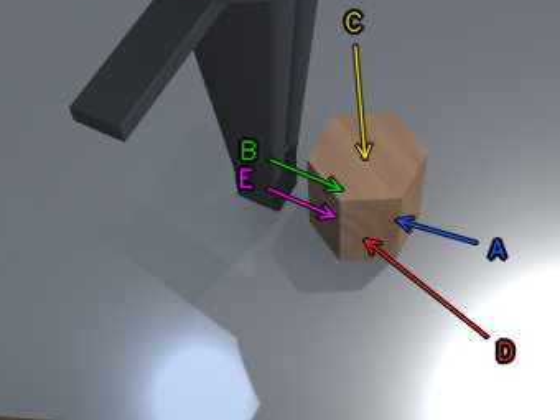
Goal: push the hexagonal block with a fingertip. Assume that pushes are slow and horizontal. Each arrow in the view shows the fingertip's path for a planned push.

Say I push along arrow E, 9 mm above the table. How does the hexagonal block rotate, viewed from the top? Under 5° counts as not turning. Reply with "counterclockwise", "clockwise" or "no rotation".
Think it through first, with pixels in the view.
The push goes from (267, 188) to (333, 216).
In the view, it goes mostly right.
The center of mass is at (365, 188). Projected to the push's height, it's at (365, 205).
The push's line passes below the center of mass.
Pushing right, below the center of mass, turns it counterclockwise.
Answer: counterclockwise
